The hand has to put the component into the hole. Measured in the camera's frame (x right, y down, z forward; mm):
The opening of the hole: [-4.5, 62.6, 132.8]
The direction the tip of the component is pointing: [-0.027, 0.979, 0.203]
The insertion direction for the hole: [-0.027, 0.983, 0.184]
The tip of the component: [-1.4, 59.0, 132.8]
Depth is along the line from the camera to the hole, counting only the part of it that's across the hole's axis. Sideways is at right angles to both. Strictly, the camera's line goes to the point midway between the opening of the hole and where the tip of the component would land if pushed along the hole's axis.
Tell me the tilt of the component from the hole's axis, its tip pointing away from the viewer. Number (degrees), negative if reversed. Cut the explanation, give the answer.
1.1
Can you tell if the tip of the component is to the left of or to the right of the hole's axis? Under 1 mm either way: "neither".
Right
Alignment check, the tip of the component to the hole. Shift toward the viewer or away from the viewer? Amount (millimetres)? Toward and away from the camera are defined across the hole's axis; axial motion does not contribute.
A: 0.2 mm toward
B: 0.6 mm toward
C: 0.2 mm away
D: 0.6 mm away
B
